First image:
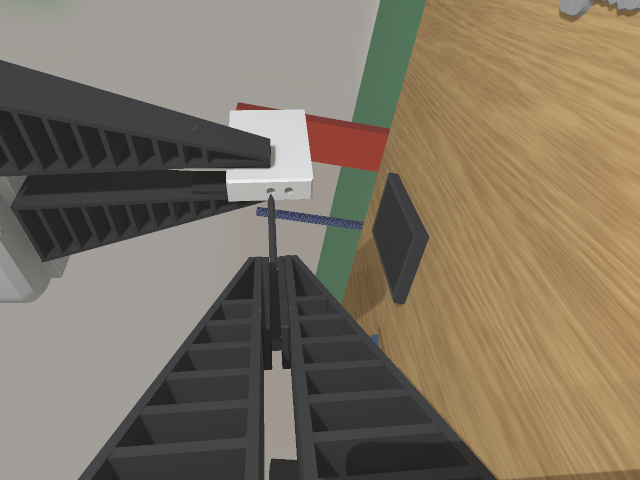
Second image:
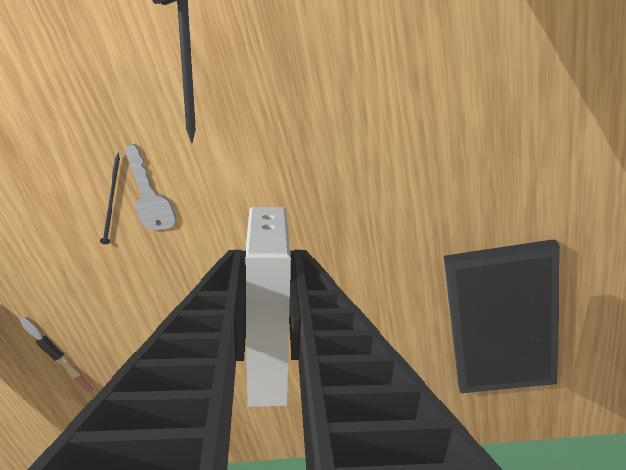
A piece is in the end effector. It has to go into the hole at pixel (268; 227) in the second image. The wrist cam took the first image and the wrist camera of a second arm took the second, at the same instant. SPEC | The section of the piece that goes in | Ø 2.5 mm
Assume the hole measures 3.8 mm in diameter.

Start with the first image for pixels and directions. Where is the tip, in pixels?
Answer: (270, 193)
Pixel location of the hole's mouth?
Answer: (270, 191)
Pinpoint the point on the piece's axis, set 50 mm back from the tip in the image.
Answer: (275, 313)
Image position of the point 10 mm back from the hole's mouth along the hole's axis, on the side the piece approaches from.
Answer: (271, 208)
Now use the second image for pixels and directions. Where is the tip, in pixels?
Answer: (191, 143)
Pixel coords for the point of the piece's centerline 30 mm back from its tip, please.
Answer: (183, 20)
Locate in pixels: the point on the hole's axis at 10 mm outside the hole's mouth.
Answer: (268, 195)
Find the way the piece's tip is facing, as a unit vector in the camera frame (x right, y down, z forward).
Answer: [-0.04, 0.91, 0.41]
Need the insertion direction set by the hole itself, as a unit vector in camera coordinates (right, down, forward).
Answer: [-0.04, 0.91, 0.41]
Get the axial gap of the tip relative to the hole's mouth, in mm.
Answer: 24.6 mm
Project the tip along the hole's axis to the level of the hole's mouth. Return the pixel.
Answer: (197, 226)
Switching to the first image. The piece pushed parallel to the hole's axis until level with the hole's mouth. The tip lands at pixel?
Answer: (269, 151)
